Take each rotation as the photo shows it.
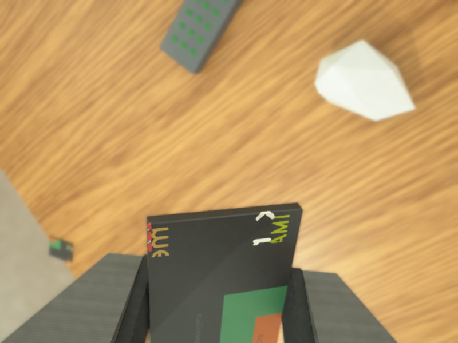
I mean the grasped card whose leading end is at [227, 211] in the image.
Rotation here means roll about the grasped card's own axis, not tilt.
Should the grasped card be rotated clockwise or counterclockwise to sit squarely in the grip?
Clockwise
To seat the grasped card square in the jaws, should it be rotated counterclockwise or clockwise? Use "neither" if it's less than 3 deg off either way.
Clockwise
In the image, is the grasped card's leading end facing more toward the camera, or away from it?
Toward
